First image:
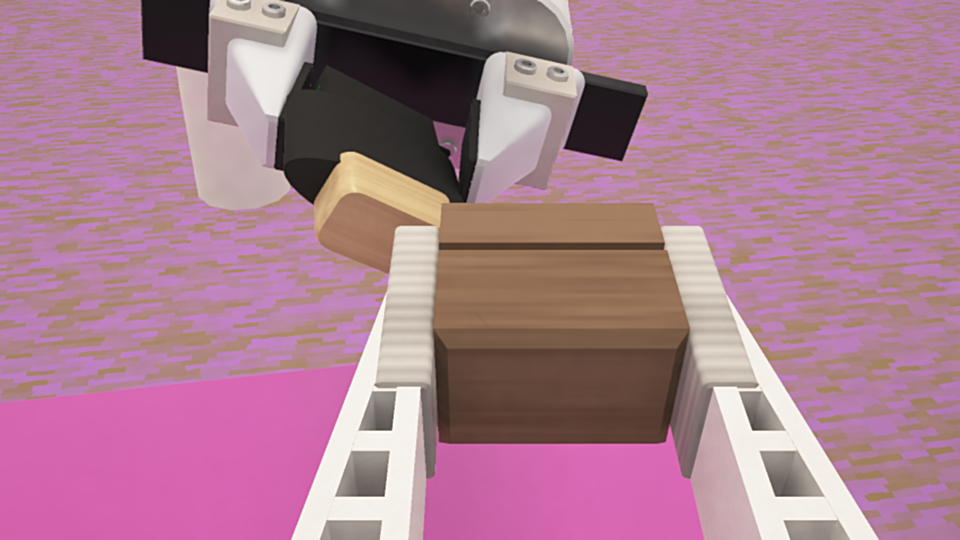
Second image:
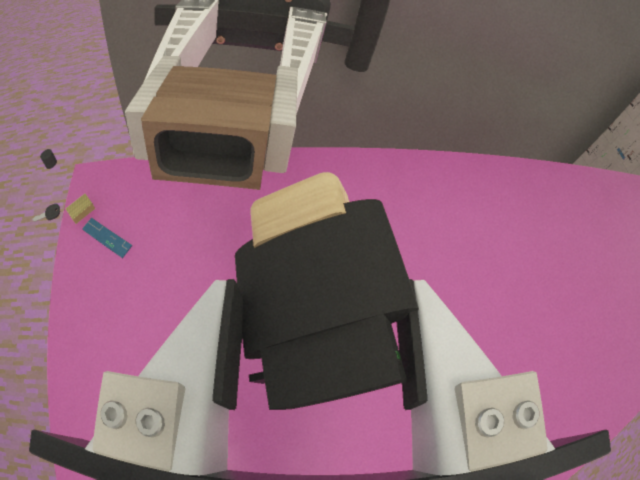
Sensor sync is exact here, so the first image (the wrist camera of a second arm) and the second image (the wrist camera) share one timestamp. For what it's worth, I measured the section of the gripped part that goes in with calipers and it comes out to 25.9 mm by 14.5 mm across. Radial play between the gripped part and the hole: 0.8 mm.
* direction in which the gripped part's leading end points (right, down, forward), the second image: [-0.19, -0.84, 0.52]
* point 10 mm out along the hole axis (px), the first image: (540, 225)
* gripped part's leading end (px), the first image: (388, 240)
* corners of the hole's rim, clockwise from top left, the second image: (155, 131), (252, 140), (248, 180), (161, 172)
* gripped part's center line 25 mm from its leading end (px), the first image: (379, 171)
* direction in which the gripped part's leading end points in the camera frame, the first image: [0.17, 0.61, -0.78]

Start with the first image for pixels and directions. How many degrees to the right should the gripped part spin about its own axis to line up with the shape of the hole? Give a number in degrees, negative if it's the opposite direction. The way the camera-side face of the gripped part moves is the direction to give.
-34.0
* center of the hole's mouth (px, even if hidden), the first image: (543, 258)

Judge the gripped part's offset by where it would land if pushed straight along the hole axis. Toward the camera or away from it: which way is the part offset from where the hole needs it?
Away

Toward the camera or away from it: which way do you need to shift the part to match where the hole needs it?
Toward
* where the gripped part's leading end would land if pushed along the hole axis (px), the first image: (383, 272)
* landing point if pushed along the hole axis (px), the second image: (298, 175)
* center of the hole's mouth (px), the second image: (203, 156)

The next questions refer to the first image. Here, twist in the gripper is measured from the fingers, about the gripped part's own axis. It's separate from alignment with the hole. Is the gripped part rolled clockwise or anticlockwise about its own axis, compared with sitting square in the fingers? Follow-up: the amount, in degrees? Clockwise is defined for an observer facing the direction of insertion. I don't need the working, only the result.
21.1° anticlockwise
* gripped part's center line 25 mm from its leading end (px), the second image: (314, 281)

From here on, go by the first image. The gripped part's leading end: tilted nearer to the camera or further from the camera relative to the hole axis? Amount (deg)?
0.7° nearer
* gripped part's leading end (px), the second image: (298, 200)
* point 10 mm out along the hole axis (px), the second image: (196, 182)

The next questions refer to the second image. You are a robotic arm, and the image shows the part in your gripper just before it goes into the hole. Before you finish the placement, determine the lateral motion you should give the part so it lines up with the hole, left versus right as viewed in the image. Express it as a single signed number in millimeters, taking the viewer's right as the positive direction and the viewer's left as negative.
-28.5 mm
